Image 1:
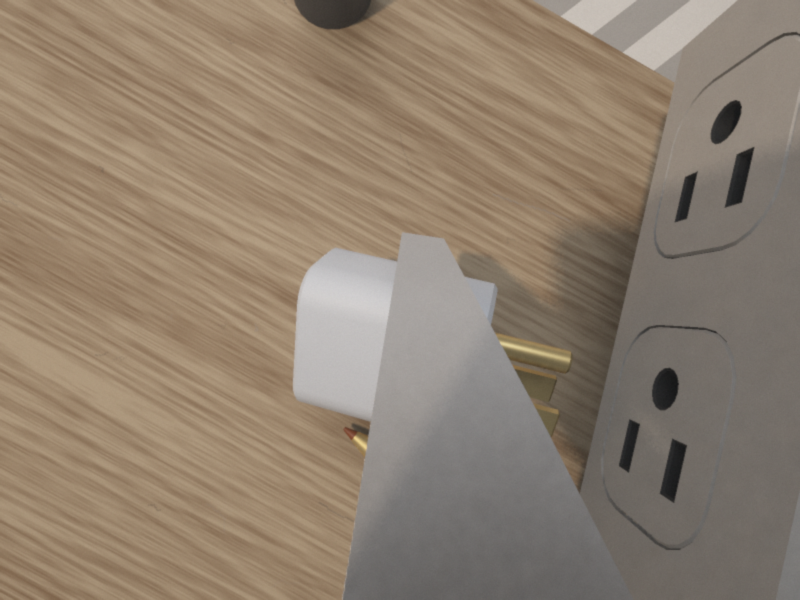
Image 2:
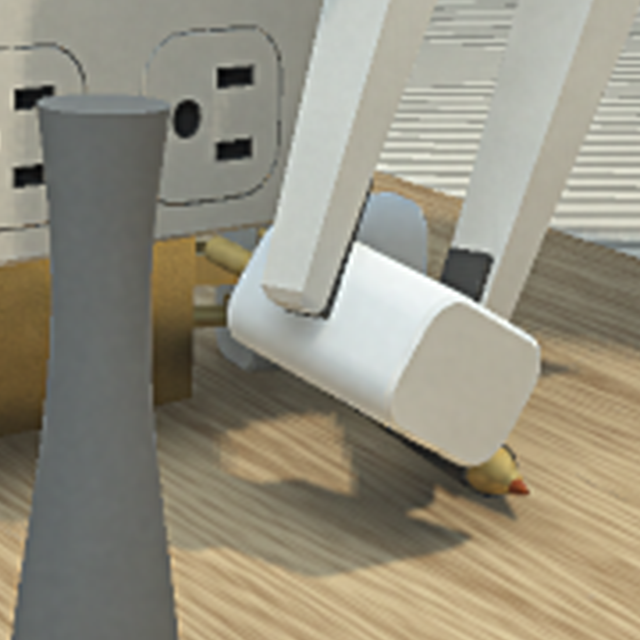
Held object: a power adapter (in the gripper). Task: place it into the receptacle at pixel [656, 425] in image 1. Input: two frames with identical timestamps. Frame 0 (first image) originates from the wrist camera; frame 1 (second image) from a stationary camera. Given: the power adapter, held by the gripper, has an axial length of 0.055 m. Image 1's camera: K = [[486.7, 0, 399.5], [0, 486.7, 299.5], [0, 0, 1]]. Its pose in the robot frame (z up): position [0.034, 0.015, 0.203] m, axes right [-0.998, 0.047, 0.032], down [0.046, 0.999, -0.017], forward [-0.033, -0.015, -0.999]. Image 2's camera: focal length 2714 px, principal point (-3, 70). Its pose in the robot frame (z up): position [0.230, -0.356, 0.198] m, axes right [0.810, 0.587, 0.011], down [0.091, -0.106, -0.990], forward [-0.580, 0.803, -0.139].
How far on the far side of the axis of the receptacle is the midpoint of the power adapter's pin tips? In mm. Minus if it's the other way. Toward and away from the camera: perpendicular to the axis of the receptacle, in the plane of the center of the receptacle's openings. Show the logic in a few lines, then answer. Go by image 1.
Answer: Image 1: leading end at (561, 386), receptacle at (656, 425)
Image 2: leading end at (233, 259), receptacle at (212, 116)
Let g be the gap along the axis, d the offset away from image 1's camera, and s the offset downward in image 1
s ≈ -2.7 mm
In image 1 it looks 18.0 mm out along the axis: 0.86 g + 0.52 d + 0.01 s = 18.0
In image 2 it looks 23.1 mm across the axis (down is positive): 0.95 d - 0.31 s = 23.1
Solving: g = 6.8 mm, d = 23.4 mm
=> 23.4
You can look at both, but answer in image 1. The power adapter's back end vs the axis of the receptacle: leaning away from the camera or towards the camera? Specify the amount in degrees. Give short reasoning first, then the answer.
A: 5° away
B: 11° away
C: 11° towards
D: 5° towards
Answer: If it were straight, the power adapter would be seen about 68° from end-on
It's seen about 79° from end-on
Its back end leans 79 - 68 = 11° away from the camera, so its leading end points towards the camera
=> B
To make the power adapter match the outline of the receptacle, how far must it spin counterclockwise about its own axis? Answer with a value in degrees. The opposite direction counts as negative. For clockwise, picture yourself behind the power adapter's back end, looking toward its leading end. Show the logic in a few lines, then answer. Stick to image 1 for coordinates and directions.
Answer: Across its leading end, its midline runs from (550, 417) to (573, 353)
Matched to the receptacle, that would run from (552, 425) to (570, 348)
So it's rolled about 28° clockwise
=> 28
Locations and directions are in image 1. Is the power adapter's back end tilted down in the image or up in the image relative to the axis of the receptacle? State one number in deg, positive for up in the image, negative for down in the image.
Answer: 1
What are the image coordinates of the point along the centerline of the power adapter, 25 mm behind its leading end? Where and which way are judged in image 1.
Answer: (443, 356)
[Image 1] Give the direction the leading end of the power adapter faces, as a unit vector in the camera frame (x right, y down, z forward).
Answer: [0.96, 0.23, -0.16]
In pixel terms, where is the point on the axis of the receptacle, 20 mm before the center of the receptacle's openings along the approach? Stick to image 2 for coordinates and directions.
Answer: (294, 131)
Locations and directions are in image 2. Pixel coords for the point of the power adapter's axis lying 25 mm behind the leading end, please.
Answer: (335, 313)
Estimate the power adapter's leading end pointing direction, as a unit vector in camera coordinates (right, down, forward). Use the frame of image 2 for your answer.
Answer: [-0.60, -0.30, 0.74]
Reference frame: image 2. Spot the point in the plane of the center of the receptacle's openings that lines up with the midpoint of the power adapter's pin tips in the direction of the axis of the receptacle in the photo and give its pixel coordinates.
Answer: (206, 252)
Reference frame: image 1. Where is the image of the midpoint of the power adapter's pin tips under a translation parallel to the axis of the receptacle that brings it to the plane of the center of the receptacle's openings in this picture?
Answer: (593, 394)
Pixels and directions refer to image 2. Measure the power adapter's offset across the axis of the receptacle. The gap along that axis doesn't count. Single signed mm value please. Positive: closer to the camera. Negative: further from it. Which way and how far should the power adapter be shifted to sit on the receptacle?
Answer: 5.4
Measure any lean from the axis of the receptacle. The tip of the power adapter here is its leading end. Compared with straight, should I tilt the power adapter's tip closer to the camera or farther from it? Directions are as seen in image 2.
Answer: Farther from the camera.
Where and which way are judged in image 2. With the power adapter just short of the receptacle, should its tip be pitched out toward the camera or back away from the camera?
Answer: Back away from the camera
